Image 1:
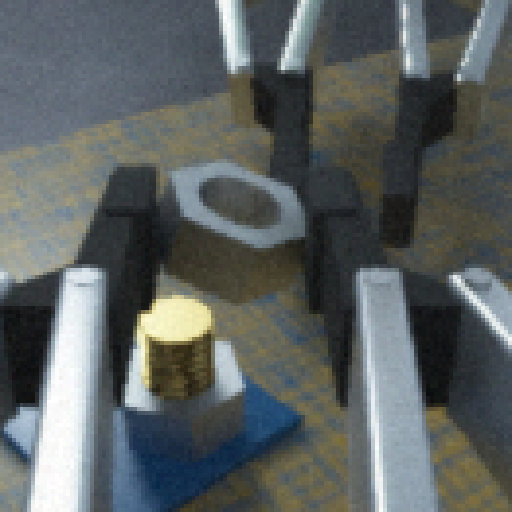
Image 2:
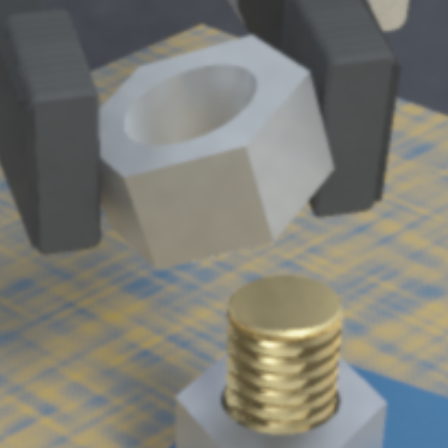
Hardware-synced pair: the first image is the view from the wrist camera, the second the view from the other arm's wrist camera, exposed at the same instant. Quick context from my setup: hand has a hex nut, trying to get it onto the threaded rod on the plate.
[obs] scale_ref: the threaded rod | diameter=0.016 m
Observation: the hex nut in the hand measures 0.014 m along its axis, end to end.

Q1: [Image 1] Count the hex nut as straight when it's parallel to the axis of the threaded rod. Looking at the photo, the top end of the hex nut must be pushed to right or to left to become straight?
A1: left

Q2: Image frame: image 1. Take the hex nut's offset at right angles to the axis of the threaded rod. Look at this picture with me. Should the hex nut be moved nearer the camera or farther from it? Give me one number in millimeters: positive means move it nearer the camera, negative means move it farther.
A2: -1 mm

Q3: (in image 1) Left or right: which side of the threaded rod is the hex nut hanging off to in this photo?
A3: right

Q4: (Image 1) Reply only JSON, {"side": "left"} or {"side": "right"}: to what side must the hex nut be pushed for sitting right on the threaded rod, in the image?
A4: {"side": "left"}
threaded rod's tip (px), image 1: (176, 318)
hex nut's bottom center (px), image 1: (220, 258)
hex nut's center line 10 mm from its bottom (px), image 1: (235, 217)
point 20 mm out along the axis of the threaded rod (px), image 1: (172, 238)
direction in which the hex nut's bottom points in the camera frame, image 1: [-0.29, 0.80, 0.53]
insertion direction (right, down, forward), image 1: [0.00, 0.83, 0.56]
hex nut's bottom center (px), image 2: (219, 199)
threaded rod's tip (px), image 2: (285, 302)
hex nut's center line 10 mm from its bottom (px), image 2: (197, 130)
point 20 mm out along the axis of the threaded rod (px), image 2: (292, 161)
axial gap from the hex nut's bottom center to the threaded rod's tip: 16 mm
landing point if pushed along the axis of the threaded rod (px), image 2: (217, 309)
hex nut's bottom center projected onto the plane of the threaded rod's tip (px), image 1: (220, 321)

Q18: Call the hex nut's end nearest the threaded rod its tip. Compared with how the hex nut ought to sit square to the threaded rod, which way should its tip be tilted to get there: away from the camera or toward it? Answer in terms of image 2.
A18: Toward it

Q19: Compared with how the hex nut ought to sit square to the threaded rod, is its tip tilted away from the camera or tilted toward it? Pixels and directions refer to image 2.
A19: Away from the camera
